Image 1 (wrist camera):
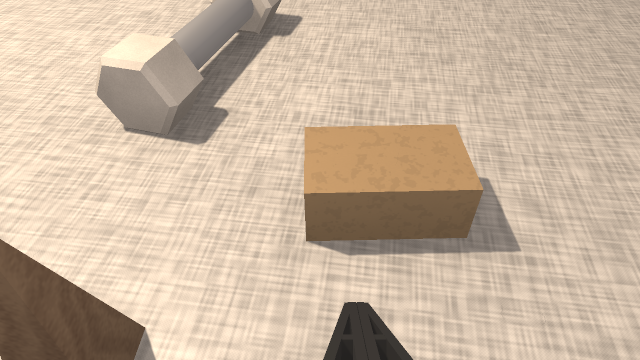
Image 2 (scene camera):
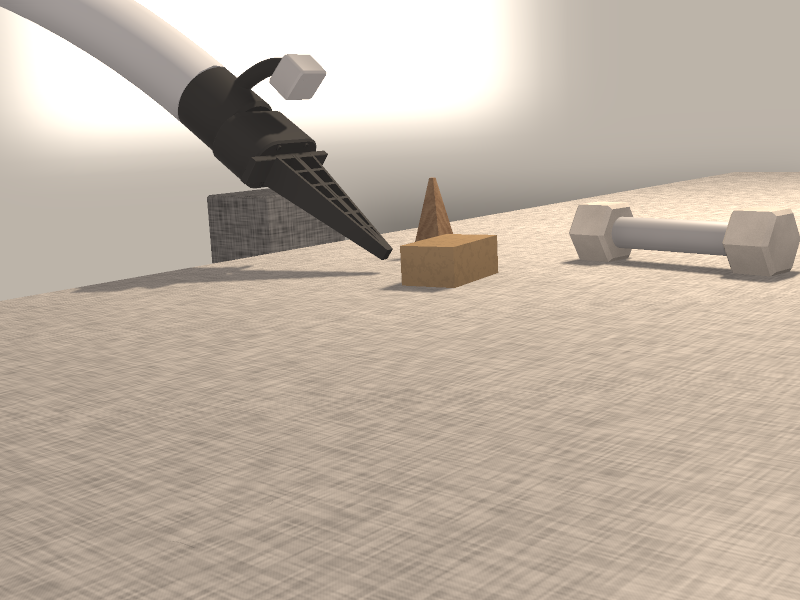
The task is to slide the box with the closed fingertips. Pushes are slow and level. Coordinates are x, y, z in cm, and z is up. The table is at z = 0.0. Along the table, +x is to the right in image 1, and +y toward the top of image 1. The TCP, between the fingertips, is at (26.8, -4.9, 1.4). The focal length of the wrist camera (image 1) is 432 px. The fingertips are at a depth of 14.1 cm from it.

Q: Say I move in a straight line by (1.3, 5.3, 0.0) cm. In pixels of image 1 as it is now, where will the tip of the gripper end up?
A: (379, 200)

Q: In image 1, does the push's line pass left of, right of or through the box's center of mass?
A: Through it

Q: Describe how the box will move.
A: It slides along with almost no turn.
